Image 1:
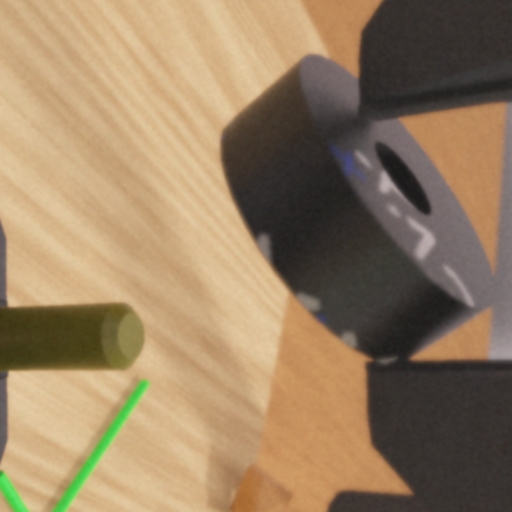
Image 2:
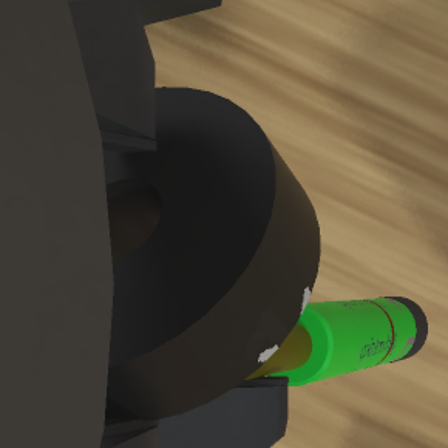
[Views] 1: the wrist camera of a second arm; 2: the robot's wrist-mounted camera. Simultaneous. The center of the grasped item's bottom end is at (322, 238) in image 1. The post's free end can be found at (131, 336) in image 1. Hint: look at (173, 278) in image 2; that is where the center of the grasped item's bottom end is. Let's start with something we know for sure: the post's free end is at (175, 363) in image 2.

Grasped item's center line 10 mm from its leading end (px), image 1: (397, 182)
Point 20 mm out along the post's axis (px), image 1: (309, 332)
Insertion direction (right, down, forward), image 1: [-0.91, 0.04, 0.41]
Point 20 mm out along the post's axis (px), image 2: (78, 379)
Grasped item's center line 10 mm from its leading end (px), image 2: (119, 224)
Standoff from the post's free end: 17.9 mm
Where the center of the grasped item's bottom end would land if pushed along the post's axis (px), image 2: (248, 278)
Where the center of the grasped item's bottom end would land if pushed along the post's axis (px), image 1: (176, 248)

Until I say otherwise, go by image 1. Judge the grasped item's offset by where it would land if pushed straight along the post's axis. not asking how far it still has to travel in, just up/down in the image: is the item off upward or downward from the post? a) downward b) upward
b

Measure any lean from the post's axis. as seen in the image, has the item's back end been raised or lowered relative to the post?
it's been raised.

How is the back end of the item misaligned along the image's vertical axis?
Tilted up

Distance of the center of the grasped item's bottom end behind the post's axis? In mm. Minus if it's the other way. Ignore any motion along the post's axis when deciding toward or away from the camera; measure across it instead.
+9.6

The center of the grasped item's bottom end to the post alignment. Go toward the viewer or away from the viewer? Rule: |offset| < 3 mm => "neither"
Toward

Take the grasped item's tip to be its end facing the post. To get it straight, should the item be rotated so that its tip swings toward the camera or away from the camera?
Toward the camera
